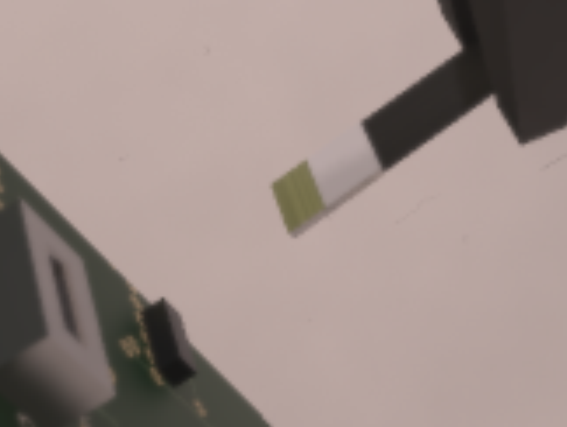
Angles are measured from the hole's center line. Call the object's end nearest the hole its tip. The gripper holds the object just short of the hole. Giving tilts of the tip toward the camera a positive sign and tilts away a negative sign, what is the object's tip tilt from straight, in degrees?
-4°
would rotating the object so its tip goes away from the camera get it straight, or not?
no
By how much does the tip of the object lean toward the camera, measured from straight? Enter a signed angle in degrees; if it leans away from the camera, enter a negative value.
-4°
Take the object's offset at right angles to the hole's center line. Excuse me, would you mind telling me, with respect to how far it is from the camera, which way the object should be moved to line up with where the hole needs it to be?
Nearer the camera
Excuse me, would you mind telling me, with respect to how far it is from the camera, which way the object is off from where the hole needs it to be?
Too far from the camera
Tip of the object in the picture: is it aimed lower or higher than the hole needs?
lower
